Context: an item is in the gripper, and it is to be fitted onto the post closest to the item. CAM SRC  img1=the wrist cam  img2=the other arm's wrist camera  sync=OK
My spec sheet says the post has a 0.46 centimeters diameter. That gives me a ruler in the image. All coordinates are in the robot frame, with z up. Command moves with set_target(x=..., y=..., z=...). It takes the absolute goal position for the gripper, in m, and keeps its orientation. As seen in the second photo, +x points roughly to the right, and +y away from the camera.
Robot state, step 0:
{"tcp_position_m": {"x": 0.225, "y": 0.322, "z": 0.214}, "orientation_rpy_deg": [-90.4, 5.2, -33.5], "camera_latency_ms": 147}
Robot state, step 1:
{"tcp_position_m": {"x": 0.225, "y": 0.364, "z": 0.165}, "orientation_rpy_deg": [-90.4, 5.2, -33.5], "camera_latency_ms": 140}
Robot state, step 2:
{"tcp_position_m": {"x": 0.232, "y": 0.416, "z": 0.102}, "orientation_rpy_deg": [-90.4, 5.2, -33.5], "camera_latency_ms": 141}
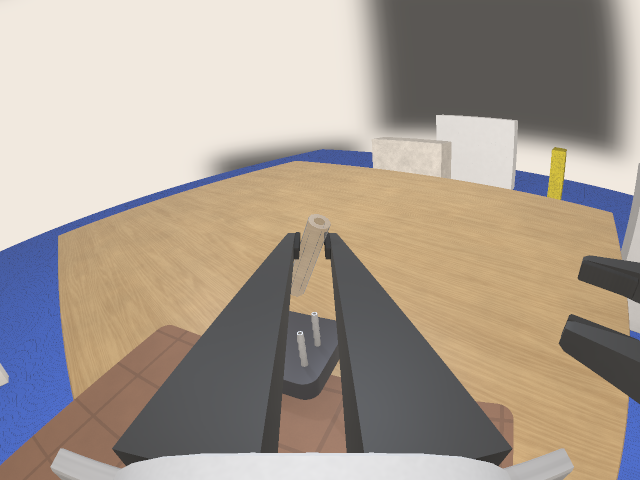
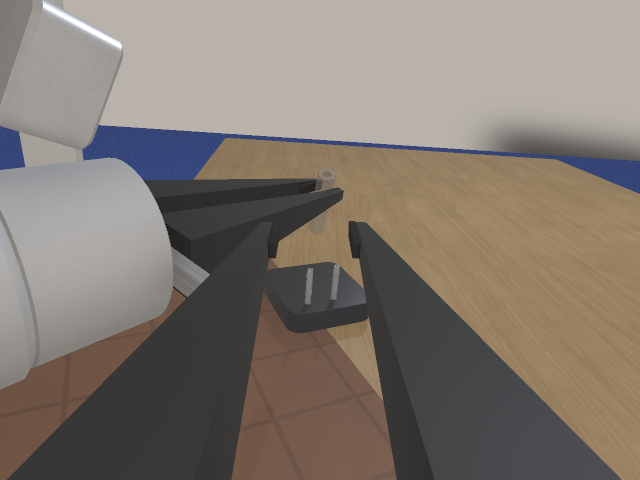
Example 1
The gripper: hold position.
set_target(x=0.232, y=0.416, z=0.102)

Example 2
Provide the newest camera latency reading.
141 ms

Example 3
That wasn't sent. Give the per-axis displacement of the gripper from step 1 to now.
{"x": 0.007, "y": 0.052, "z": -0.063}
